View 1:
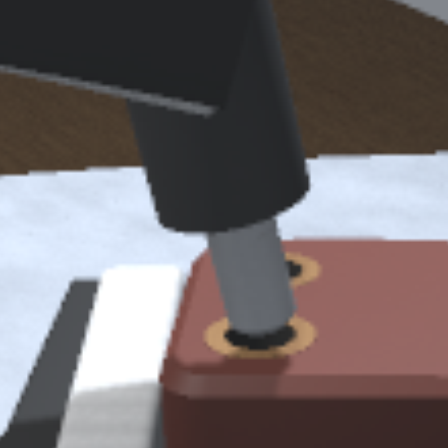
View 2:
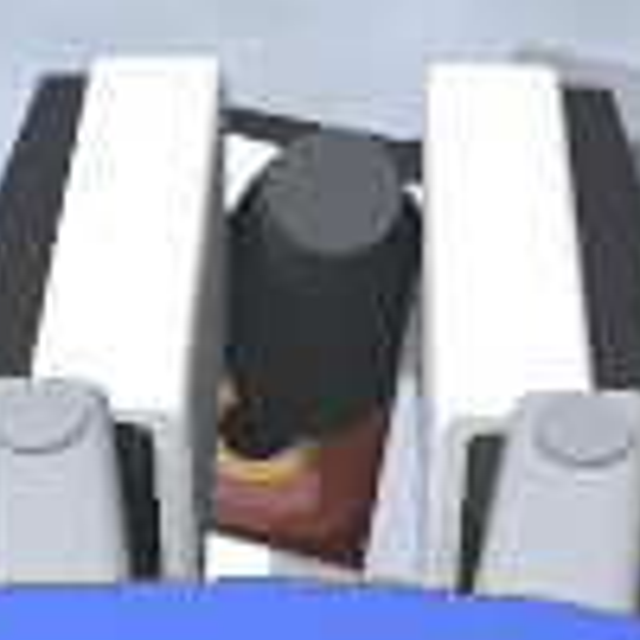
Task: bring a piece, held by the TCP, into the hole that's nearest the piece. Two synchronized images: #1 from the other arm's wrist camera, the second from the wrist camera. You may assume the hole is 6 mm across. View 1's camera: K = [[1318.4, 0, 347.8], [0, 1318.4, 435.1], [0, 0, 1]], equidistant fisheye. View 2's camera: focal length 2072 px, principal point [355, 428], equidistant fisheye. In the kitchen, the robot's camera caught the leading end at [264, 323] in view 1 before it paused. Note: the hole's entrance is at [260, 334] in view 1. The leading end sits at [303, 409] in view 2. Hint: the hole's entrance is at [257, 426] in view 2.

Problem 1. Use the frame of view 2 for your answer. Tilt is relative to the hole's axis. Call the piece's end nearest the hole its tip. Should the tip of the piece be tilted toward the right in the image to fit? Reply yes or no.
yes
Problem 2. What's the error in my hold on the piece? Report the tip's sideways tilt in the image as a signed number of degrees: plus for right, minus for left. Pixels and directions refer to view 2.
-3°
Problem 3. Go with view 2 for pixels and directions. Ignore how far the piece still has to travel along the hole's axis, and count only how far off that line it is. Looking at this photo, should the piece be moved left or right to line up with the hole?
It should be moved left.
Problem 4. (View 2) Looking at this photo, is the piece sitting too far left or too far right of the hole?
It's sitting too far right.
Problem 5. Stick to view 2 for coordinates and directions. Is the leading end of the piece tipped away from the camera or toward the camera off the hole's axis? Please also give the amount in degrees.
away, 11°
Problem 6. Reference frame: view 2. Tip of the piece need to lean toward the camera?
Yes
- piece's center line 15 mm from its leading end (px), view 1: [221, 149]
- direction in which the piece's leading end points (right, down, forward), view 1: [0.18, 0.81, 0.55]
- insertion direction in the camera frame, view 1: [0.00, 0.87, 0.49]
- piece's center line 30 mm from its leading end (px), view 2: [325, 249]
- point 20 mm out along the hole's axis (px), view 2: [249, 278]
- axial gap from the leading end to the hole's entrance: 2.6 mm
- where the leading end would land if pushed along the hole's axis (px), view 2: [303, 426]
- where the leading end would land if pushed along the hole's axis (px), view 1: [265, 352]
